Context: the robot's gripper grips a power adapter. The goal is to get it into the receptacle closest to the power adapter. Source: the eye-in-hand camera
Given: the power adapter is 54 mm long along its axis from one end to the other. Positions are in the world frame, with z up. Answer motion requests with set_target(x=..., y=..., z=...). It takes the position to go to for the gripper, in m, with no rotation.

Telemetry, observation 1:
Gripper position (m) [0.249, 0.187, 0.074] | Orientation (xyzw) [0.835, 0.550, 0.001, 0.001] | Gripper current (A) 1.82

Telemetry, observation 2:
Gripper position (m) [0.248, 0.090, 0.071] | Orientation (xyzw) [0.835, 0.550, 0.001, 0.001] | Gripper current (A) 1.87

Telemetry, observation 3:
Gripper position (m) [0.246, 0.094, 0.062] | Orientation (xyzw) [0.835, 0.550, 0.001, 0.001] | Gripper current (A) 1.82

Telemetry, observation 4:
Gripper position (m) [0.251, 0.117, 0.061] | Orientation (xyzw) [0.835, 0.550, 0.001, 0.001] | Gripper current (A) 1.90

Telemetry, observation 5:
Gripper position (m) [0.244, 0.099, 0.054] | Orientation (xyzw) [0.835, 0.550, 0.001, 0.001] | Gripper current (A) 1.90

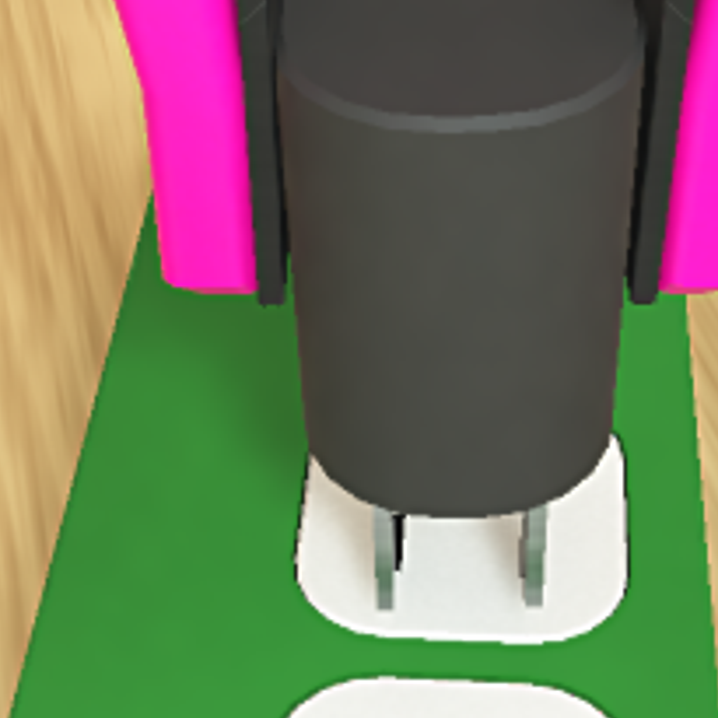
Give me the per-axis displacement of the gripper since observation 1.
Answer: [-0.005, -0.088, -0.020]
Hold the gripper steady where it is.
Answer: set_target(x=0.244, y=0.099, z=0.054)
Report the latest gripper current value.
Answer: 1.90 A
